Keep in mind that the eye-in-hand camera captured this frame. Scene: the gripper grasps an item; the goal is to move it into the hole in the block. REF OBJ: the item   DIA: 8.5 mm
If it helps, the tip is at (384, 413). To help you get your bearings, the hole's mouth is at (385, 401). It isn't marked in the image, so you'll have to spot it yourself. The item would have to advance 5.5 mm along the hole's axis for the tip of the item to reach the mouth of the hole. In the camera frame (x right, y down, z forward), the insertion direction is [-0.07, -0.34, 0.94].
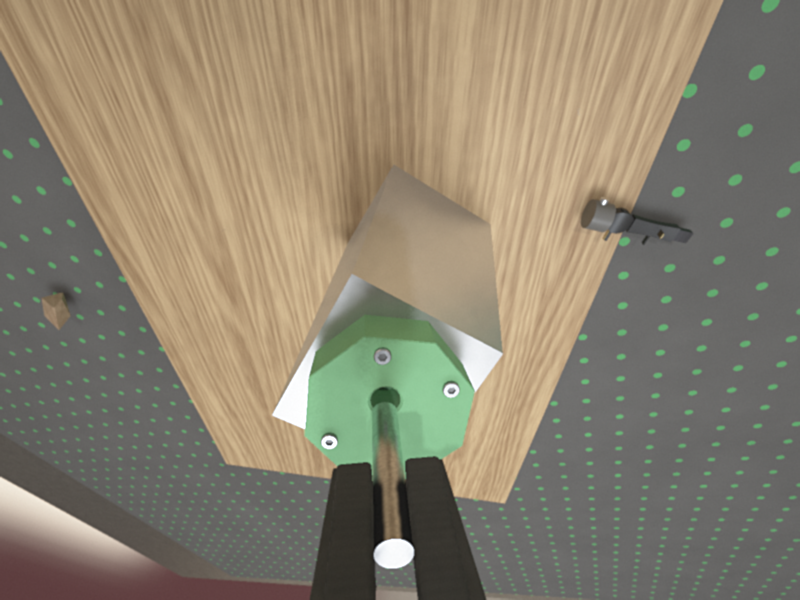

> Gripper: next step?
It's lined up and straight, so slide it straight in.
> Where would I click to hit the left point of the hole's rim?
(370, 402)
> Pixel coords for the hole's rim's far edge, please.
(386, 414)
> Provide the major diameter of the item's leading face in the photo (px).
26 px
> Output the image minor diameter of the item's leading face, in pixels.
21 px
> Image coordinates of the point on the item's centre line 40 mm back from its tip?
(391, 518)
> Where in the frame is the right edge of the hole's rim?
(400, 400)
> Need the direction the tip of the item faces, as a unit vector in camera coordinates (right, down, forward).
[-0.08, -0.34, 0.94]
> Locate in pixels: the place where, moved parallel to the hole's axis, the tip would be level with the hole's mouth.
(383, 403)
